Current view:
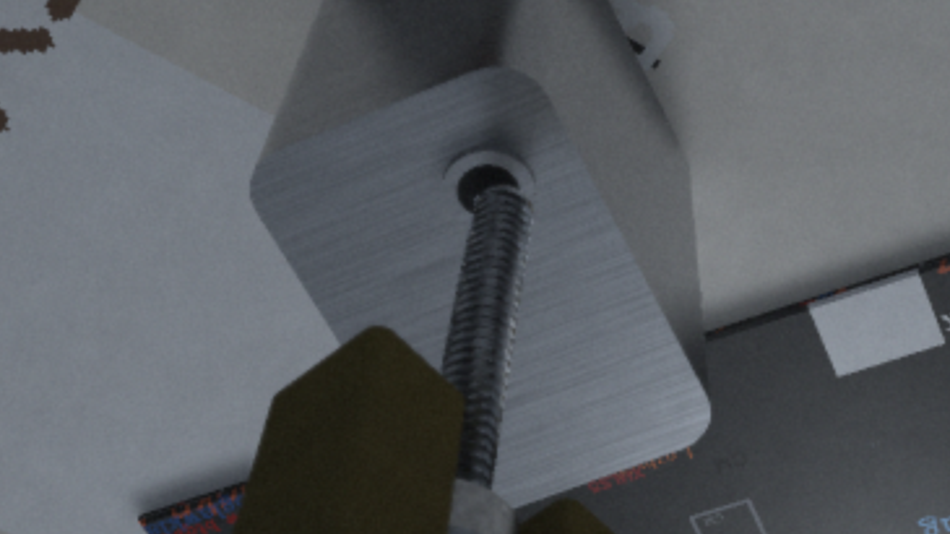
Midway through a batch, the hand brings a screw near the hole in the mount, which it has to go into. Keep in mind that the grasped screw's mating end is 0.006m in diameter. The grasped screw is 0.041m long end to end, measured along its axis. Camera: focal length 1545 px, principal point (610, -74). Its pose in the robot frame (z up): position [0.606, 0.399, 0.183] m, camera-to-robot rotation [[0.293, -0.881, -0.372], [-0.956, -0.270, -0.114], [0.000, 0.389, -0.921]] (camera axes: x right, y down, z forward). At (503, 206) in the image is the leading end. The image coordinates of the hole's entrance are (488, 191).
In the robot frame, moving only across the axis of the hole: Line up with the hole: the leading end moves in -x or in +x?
-x
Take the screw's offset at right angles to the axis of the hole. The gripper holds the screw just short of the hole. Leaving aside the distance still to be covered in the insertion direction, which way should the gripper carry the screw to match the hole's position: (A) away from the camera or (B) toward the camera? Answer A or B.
A
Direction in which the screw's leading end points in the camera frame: [0.06, -0.52, 0.85]
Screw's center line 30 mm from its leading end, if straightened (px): (479, 418)
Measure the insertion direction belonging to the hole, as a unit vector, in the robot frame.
[0.00, 0.00, -1.00]
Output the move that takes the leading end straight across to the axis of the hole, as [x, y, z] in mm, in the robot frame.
[-2.3, 1.3, 0.0]
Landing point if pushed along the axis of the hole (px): (507, 176)
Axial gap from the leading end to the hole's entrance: 6 mm
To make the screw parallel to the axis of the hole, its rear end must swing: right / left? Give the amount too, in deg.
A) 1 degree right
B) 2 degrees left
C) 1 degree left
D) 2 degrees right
D
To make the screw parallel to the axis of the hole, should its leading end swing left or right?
Left
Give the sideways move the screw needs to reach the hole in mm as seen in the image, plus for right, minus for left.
-2 mm
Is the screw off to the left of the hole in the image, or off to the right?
It's off to the right.
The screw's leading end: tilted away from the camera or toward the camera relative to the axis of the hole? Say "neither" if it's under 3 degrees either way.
Toward
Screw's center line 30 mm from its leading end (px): (459, 459)
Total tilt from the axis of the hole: 9 degrees
